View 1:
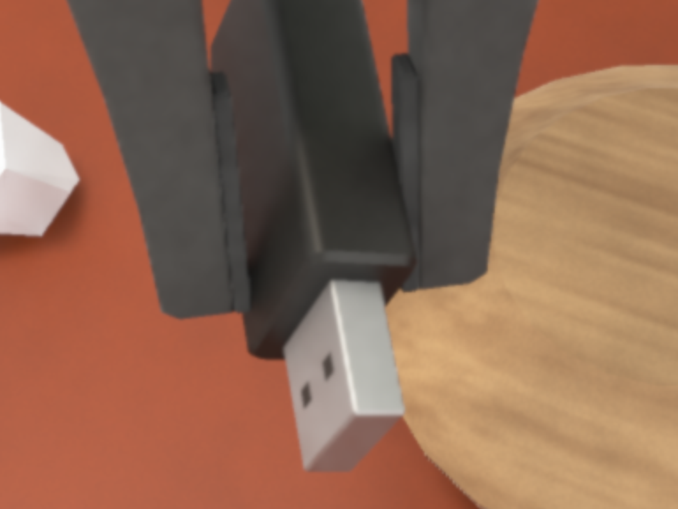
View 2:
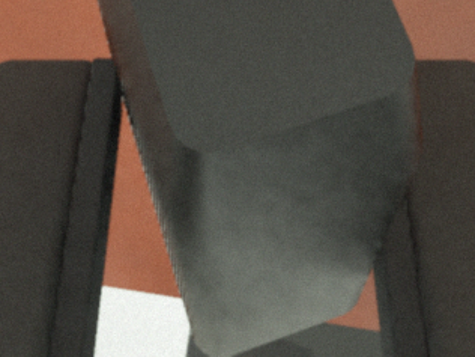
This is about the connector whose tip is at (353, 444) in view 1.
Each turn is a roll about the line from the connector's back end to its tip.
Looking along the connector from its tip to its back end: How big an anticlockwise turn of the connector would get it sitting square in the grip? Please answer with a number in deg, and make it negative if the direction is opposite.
19
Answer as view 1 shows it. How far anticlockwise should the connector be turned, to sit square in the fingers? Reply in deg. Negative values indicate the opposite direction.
19
